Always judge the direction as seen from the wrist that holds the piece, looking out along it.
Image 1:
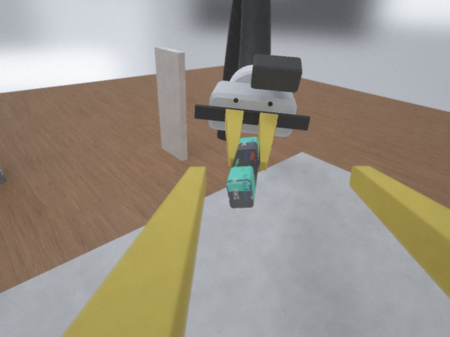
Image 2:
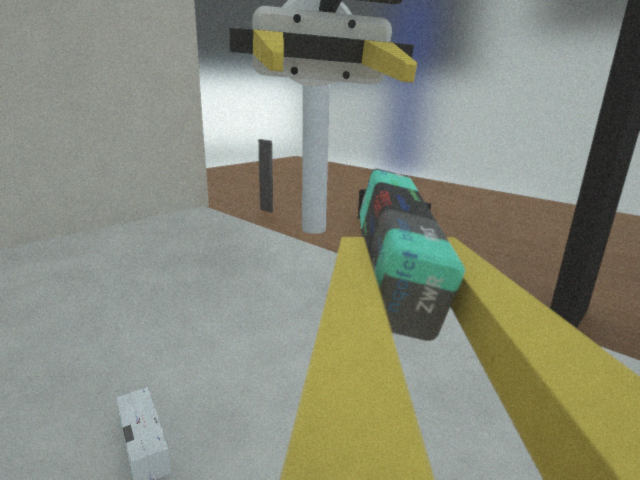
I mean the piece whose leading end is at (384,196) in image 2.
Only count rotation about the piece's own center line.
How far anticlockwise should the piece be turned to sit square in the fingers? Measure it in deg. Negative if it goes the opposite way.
13.7
